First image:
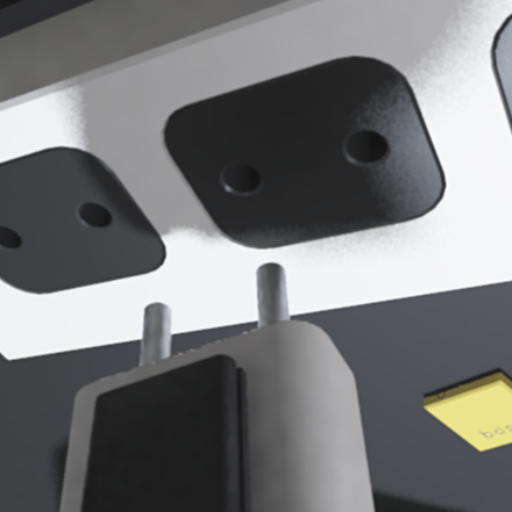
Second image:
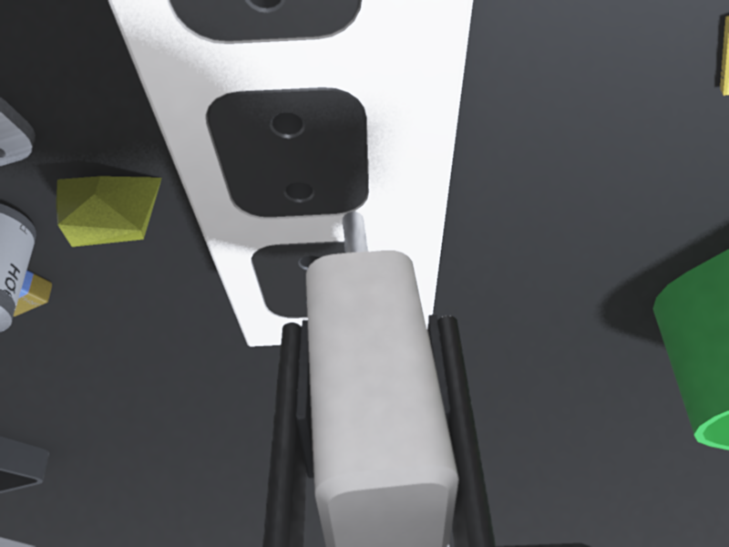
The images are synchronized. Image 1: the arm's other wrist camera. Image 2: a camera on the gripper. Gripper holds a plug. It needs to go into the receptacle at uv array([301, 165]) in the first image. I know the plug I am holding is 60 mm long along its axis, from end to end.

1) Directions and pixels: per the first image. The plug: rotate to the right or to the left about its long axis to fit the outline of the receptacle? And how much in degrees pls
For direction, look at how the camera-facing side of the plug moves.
0°
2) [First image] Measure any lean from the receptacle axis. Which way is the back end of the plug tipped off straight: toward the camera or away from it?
The back end is tipped toward the camera.
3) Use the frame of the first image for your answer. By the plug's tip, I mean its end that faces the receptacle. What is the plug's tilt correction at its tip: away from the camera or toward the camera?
The tip needs 4° toward the camera.
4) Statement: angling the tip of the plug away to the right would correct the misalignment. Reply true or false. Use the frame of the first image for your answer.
true
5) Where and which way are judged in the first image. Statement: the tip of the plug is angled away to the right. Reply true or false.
false
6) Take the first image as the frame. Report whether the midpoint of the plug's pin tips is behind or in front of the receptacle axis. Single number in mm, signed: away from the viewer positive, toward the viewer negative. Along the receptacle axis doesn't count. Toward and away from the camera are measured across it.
19.0
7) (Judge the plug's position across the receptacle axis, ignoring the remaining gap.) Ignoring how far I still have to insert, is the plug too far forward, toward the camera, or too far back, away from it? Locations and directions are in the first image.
It's too far back.
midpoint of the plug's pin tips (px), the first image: (212, 289)
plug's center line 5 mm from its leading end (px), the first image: (212, 315)
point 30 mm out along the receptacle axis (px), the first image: (267, 333)
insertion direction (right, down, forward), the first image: [0.20, -0.75, 0.63]
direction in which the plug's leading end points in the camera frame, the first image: [0.00, -0.73, 0.68]
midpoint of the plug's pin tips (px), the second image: (355, 252)
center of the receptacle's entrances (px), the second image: (293, 161)
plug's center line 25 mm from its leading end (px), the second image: (366, 347)
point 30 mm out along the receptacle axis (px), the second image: (291, 293)
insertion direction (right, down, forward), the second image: [-0.04, -0.84, 0.54]
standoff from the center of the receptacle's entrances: 10.2 mm
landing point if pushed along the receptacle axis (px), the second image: (353, 213)
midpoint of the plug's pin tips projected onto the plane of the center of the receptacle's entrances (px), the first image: (225, 241)
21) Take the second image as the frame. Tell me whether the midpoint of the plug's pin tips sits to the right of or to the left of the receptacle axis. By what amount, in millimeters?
12.1 mm right
